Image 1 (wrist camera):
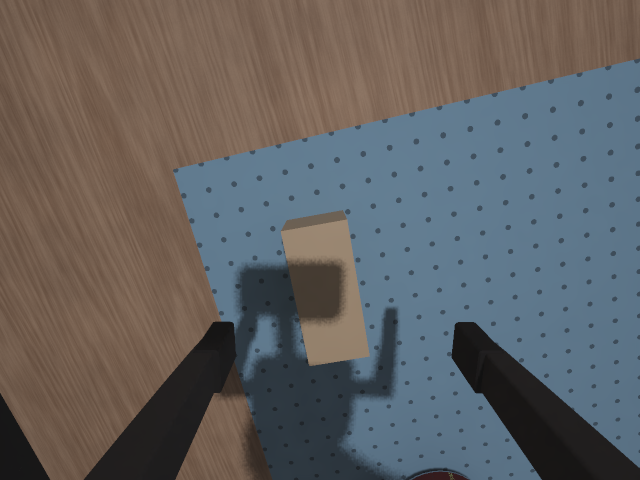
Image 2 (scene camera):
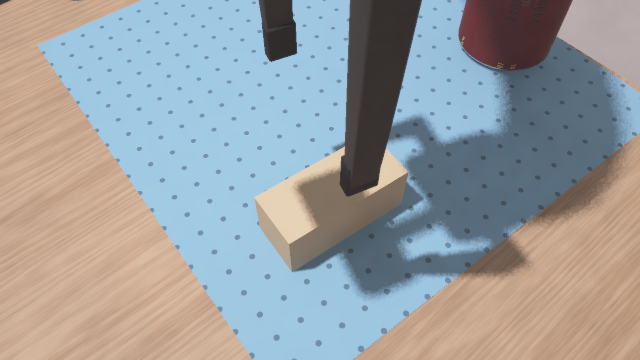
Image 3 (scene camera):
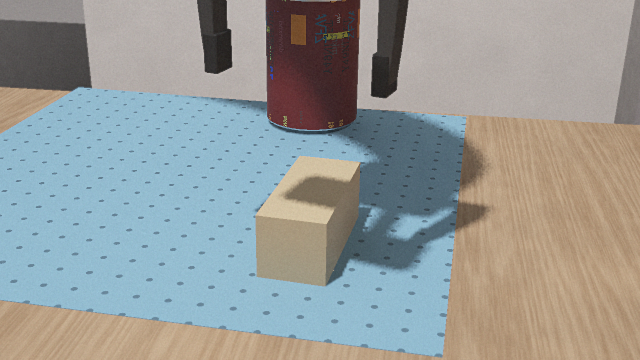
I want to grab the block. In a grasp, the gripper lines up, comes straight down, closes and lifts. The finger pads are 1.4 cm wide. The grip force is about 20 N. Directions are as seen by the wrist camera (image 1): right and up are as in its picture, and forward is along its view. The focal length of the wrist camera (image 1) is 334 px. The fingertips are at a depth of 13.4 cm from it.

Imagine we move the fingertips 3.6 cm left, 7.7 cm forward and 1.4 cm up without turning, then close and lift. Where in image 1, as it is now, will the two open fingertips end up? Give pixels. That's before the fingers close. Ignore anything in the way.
[209, 282] and [347, 282]

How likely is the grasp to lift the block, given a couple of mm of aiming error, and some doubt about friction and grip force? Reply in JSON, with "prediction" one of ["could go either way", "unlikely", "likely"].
{"prediction": "unlikely"}

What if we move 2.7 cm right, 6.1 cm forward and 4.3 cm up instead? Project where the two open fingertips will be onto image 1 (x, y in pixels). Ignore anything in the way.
[307, 235] and [456, 235]

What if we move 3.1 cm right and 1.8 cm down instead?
[312, 385] and [529, 386]

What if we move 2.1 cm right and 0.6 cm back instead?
[285, 344] and [512, 345]

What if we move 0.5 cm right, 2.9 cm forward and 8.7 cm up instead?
[260, 144] and [438, 144]
